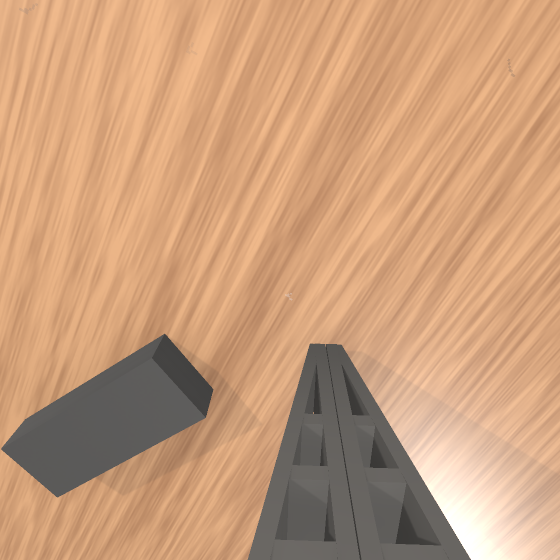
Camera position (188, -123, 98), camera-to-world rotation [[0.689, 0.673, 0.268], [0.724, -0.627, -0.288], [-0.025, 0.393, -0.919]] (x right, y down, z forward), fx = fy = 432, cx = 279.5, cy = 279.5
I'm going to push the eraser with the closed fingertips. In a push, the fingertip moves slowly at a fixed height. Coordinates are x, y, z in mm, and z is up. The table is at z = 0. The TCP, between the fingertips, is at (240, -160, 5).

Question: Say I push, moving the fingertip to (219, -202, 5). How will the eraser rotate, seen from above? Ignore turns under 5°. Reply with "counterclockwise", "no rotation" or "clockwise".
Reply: no rotation

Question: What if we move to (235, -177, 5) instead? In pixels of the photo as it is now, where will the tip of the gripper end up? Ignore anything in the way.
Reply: (260, 390)
